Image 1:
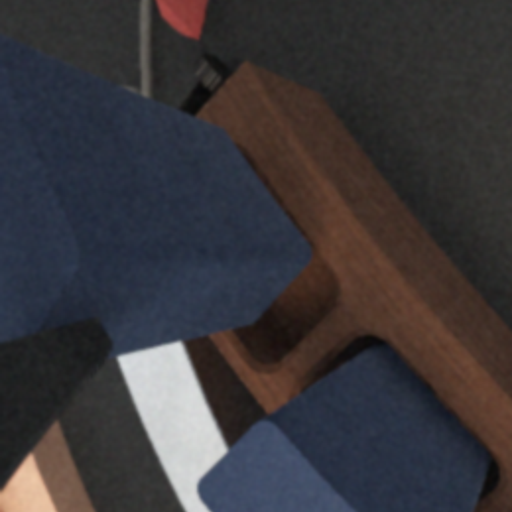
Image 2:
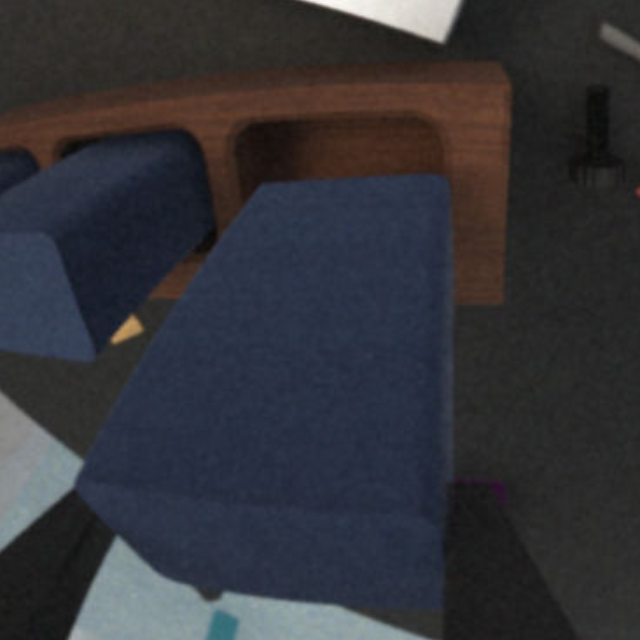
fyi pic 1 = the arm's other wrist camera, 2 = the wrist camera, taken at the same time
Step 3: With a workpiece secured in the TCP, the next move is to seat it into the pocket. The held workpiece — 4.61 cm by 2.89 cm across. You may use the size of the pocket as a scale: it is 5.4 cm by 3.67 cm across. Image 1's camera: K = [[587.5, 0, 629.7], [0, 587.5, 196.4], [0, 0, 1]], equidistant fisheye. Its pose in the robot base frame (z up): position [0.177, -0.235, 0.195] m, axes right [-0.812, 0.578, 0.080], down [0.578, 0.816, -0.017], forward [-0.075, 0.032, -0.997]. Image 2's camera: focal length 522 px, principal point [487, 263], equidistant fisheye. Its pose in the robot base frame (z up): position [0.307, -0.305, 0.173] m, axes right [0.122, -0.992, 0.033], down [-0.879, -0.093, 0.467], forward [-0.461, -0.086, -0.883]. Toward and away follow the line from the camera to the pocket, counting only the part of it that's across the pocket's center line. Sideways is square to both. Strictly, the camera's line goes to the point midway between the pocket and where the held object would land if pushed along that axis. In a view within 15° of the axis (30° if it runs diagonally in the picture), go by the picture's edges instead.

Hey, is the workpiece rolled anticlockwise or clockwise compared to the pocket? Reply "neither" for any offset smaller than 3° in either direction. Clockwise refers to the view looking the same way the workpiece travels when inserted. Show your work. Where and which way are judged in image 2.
Across its tip, its midline runs from [265, 237] to [452, 229]
Matched to the pocket, that would run from [264, 234] to [452, 233]
So it's rolled about 2° anticlockwise
Answer: neither
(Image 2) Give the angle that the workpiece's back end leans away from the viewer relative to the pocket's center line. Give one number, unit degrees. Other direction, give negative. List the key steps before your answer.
Tip at [355, 233]
50 mm back along its center line: [306, 389]
If it were straight, that would be at [296, 368]
The difference has a component of 15.4 px away from the viewer
At about 4.46 px/mm, that's 15.4 / 4.46 = 3.5 mm
Its back end leans asin(3.5 / 50) = 4° that way, so its tip points toward the viewer
Answer: 4
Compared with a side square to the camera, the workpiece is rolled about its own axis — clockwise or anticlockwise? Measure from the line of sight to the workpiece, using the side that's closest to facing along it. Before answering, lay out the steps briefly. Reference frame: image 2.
Across its tip, its midline runs from [265, 237] to [452, 229]
Square to the camera, that would run from [265, 202] to [445, 264]
So it's rolled about 25° anticlockwise
Answer: anticlockwise
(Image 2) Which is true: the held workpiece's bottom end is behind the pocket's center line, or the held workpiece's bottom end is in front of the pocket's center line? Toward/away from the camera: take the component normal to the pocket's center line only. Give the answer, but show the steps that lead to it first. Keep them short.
Image 2: tip at [355, 233], pocket at [335, 192]
Image 1: tip at [228, 224], pocket at [242, 258]
Let g be the gap along the axis, d the offset away from image 2's camera, and s the offset to the right in image 2
s ≈ 9.2 mm
In image 2 it looks 5.4 mm out along the axis: 0.41 g + 0.91 d - 0.08 s = 5.4
In image 1 it looks 2.6 mm out along the axis: 0.55 g - 0.83 d = 2.6
Solving: g = 8.9 mm, d = 2.7 mm
Answer: behind
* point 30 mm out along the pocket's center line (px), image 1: [176, 269]
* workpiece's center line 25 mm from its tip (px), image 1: [174, 219]
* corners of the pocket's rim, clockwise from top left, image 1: [233, 138], [345, 295], [262, 377], [159, 225]
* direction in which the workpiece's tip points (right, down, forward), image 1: [-0.14, 0.09, 0.99]
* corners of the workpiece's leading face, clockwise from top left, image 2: [252, 184], [449, 172], [455, 280], [278, 285]
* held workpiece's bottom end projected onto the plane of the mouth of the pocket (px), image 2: [362, 219]
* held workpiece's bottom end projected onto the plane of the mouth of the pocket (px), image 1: [246, 223]
